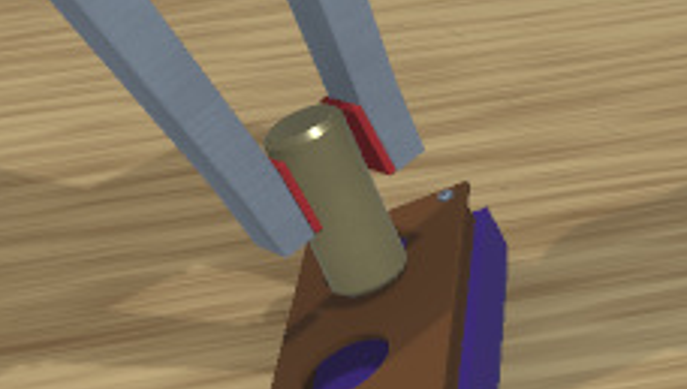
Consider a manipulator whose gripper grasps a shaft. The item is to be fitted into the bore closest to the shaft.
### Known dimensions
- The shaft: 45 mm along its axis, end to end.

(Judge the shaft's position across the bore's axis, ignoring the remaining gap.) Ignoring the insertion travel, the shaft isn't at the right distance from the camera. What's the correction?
Move it farther from the camera.
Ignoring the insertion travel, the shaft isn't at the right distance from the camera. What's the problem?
It's too close to the camera.
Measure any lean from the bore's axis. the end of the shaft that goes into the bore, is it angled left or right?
left
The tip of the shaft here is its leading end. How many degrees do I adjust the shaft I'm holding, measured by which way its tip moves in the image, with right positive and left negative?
5°
